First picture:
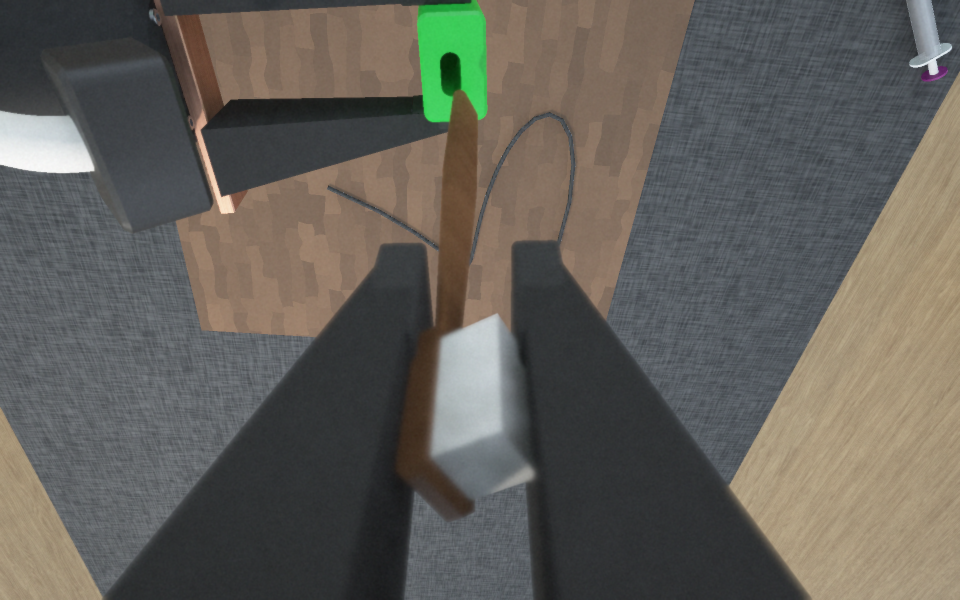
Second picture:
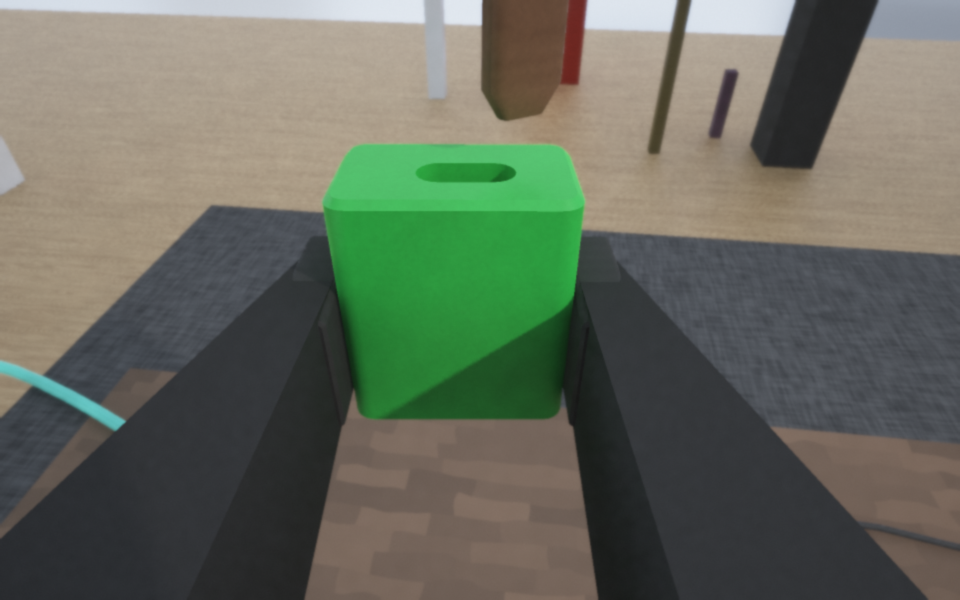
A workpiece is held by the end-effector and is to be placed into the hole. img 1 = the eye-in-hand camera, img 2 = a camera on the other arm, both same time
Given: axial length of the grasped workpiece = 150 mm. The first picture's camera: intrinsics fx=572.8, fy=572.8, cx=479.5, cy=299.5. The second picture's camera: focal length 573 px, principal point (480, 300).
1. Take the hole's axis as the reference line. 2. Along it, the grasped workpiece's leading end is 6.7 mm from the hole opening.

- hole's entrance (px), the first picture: (450, 74)
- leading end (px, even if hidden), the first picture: (465, 103)
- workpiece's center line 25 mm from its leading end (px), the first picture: (463, 129)
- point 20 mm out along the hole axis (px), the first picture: (453, 91)
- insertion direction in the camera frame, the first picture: [-0.08, -0.58, 0.81]
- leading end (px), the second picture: (519, 114)
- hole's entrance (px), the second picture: (465, 172)
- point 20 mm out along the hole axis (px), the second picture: (464, 12)
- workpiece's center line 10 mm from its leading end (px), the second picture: (524, 37)
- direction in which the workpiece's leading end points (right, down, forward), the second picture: [-0.01, 0.77, 0.64]
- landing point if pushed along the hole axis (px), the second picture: (517, 160)
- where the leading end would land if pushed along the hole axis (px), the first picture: (464, 97)
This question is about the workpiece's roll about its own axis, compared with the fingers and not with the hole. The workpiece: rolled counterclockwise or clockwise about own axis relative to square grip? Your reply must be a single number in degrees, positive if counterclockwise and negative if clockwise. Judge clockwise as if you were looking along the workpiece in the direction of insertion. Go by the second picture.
28
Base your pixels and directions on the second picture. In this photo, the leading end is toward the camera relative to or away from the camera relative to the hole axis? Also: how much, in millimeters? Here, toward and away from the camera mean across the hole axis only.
4 mm away
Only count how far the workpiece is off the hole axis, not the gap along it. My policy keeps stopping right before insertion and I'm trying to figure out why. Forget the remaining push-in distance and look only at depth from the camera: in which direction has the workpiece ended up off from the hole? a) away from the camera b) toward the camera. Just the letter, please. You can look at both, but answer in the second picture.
a
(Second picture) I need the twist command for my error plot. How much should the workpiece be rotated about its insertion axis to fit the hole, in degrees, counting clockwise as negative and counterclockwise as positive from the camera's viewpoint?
-28°
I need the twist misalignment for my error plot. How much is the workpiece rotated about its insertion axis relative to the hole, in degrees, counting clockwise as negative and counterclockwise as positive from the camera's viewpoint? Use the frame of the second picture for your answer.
28°
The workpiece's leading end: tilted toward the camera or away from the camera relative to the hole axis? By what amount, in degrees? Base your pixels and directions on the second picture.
5° away
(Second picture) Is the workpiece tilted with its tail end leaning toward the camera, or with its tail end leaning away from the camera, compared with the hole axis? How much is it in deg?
5° toward
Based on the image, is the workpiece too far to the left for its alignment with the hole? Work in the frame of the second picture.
No
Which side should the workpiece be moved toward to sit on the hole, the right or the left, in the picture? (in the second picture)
left
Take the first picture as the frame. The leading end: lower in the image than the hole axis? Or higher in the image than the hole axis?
lower
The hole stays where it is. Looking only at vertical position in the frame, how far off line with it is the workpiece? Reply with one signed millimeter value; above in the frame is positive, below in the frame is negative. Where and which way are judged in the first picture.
-7 mm
